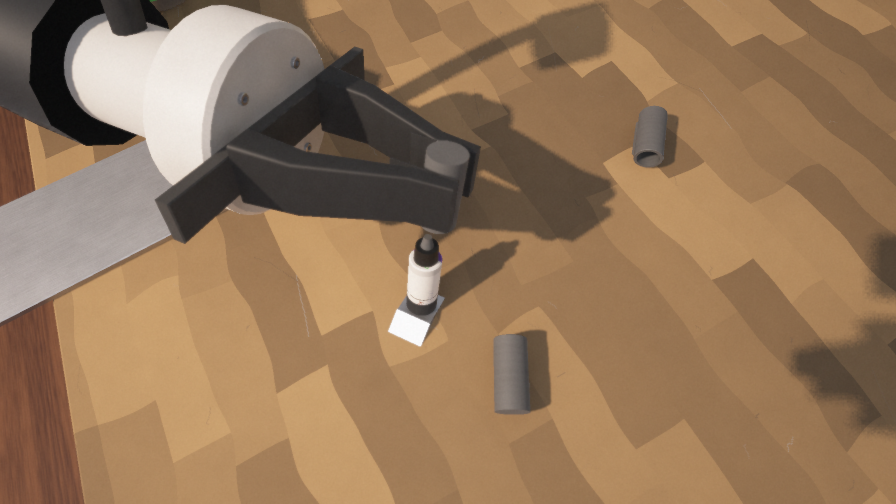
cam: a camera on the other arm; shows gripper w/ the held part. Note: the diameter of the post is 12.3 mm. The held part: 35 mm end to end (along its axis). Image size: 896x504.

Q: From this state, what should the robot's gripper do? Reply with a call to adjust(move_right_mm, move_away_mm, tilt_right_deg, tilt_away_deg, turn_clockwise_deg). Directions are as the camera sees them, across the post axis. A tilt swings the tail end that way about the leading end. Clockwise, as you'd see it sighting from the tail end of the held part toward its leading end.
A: adjust(-3.4, 1.0, -2, -4, 0)
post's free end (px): [427, 236]
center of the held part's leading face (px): [437, 221]
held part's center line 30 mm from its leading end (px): [446, 164]
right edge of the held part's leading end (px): [456, 223]
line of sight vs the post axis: 44°
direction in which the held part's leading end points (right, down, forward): [-0.13, 0.71, 0.70]
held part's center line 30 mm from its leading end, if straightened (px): [443, 167]
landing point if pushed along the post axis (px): [435, 239]
